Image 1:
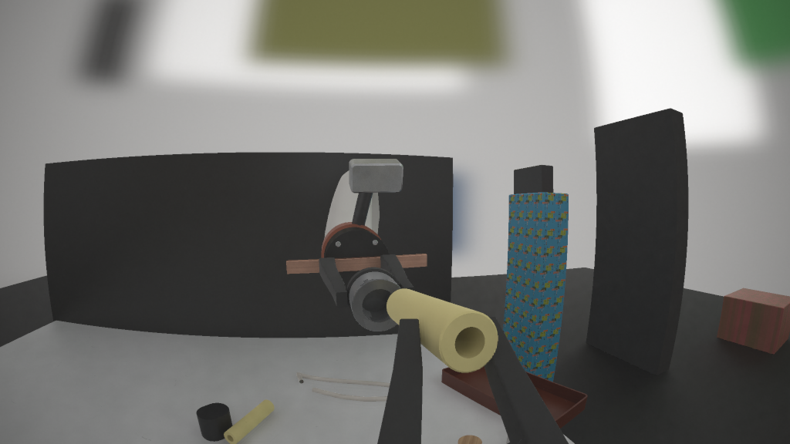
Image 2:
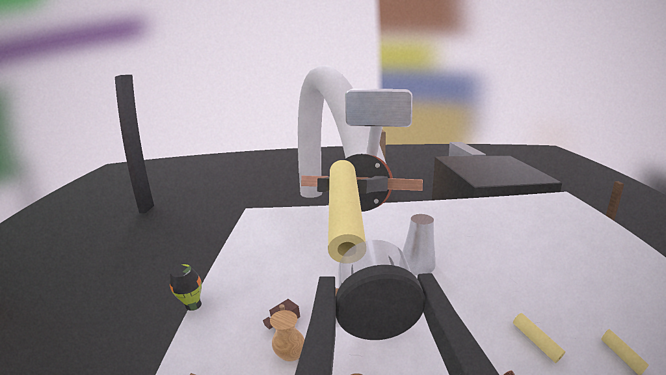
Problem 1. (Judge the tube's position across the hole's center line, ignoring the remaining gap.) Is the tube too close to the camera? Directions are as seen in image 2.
Yes.
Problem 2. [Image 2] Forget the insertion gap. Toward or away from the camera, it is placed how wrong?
Too much toward the camera
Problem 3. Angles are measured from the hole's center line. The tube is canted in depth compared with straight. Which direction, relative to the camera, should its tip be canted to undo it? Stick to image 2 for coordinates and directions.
Toward the camera
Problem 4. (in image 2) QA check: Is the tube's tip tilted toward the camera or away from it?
The tip is tilted 10° away from the camera.
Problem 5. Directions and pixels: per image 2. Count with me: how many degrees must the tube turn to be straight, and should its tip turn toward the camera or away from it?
10 degrees, toward the camera.
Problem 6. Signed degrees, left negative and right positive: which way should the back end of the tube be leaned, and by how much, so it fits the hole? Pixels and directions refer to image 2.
-2°
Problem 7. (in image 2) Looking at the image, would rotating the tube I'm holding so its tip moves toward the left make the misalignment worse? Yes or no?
Yes
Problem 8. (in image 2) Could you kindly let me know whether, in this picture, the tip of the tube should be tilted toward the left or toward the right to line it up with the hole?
The tip should be tilted toward the right.
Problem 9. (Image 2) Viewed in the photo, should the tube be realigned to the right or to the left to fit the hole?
Right
